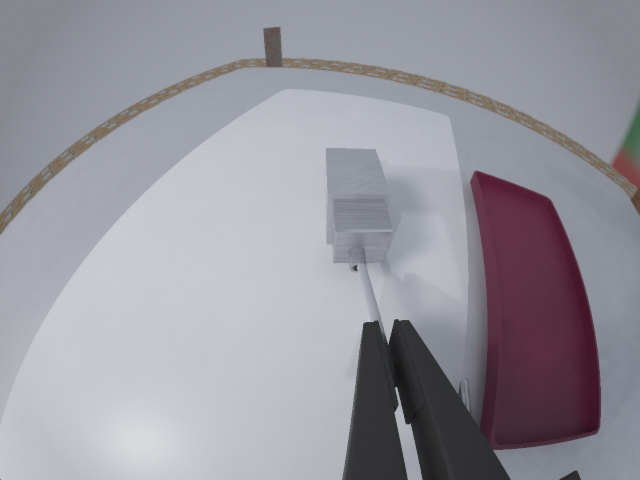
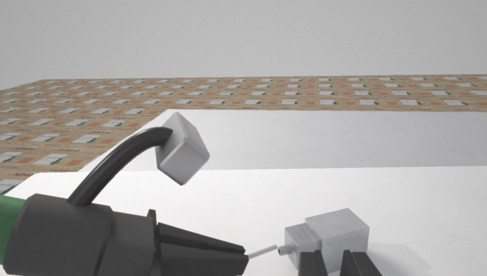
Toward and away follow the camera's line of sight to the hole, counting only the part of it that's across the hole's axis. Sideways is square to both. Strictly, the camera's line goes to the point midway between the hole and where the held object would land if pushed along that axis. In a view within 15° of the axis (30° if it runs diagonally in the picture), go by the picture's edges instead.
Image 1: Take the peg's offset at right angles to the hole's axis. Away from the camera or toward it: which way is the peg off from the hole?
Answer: toward

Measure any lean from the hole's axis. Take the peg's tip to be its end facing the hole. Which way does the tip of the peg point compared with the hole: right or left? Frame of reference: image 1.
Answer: Left

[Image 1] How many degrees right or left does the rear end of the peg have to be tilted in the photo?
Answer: 8° left.

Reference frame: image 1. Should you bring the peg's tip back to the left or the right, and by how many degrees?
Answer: The right, 8°

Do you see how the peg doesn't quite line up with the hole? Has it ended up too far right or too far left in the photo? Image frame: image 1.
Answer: It's ended up too far right.
